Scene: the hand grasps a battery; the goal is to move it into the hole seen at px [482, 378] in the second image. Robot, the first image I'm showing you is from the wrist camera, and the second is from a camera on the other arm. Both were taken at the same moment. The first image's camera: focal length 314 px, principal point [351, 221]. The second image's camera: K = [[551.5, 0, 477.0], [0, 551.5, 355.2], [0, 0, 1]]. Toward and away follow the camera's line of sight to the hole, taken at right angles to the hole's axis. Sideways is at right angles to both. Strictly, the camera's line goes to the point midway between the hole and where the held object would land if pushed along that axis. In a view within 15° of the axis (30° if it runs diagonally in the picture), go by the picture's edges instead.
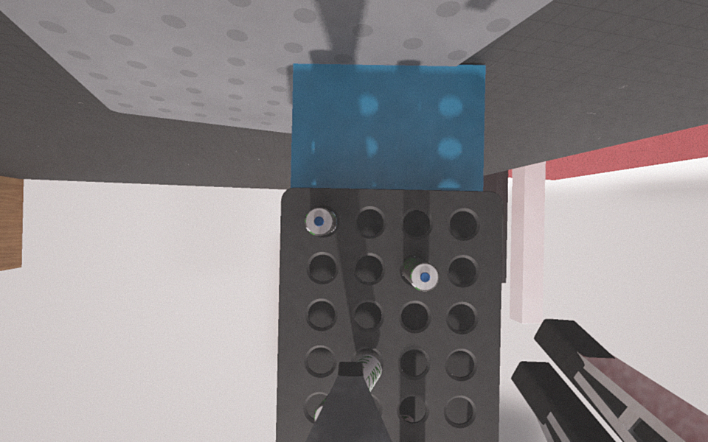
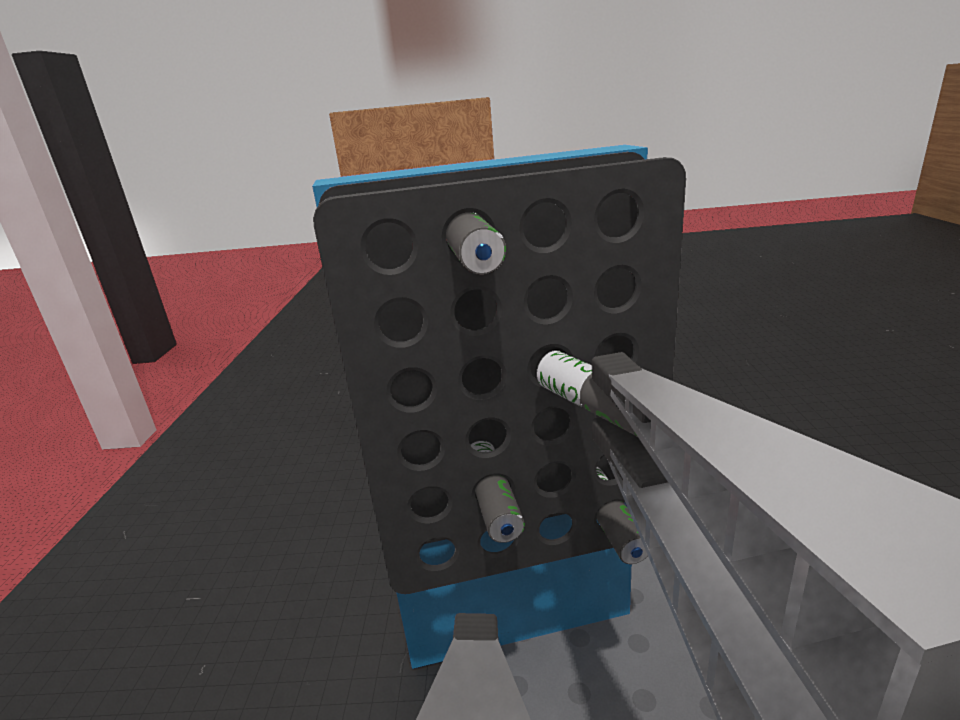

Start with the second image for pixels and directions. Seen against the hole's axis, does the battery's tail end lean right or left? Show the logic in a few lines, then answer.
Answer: Tip at [551, 369]
20 mm back along its center line: [589, 387]
If it were straight, that would be at [570, 394]
The difference has a component of 20.3 px right
At about 2.97 px/mm, that's 20.3 / 2.97 = 6.8 mm
Its tail end leans asin(6.8 / 20) = 20° that way, so its tip points left
Answer: Right
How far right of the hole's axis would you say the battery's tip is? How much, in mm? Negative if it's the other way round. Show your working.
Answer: Tip at [551, 369], hole at [482, 378]
Gap along the axis ≈ 3.8 mm
Pushed straight in, it lands at [548, 364]
Its miss has a component of 62.8 px right
Scale that way ≈ 2.69 px/mm
Offset = 62.8 / 2.69 = 23.3 mm
Answer: 23.3
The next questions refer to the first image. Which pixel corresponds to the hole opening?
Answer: [414, 363]
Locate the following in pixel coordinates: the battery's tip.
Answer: [369, 367]
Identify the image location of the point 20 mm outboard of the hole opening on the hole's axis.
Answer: [421, 382]
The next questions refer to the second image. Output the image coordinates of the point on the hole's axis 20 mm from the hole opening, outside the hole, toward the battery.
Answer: [495, 403]
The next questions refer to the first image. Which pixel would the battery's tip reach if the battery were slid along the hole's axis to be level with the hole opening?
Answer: [368, 364]
